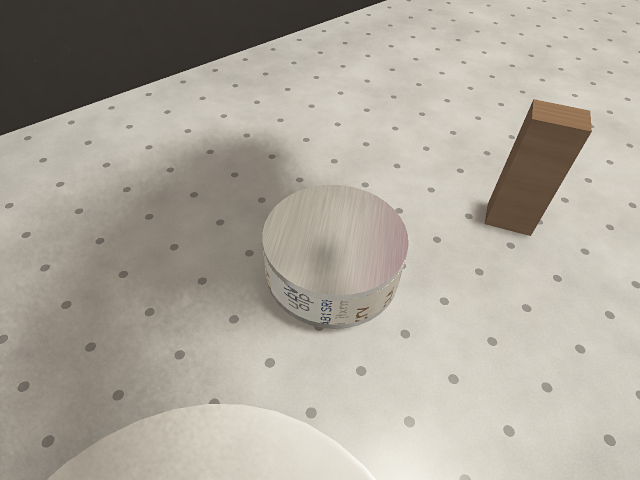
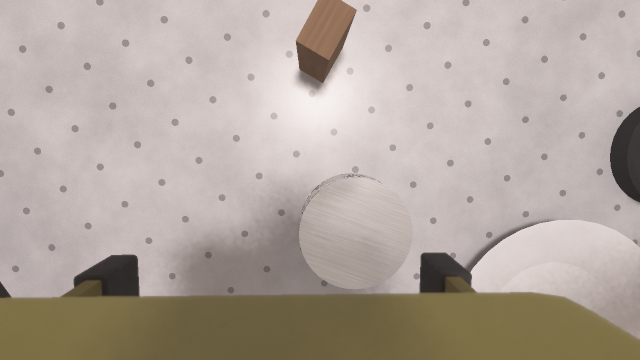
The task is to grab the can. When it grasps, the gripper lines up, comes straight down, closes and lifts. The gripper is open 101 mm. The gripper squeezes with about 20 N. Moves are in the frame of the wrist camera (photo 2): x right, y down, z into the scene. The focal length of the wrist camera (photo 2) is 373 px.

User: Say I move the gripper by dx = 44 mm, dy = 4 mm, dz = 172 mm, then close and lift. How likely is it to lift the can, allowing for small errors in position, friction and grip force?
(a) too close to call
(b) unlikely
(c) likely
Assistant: c

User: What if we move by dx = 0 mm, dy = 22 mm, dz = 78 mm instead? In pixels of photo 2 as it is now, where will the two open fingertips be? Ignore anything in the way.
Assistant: [206, 281] and [383, 280]

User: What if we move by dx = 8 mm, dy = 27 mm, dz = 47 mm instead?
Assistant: [202, 309] and [410, 306]

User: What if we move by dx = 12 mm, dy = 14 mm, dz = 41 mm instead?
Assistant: [207, 286] and [421, 284]

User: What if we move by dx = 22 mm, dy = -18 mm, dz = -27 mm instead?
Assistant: [171, 243] and [519, 241]

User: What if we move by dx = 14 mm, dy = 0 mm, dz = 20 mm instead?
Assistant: [198, 267] and [440, 264]
